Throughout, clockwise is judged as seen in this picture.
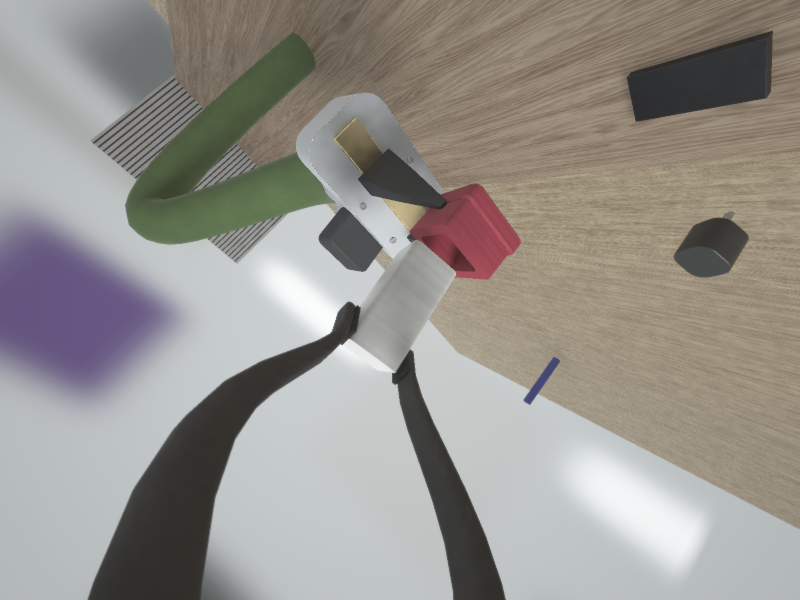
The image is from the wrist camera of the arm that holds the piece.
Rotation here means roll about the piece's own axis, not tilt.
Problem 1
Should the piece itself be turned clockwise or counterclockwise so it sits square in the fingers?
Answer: clockwise
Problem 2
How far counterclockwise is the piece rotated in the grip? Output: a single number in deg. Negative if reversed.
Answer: 5
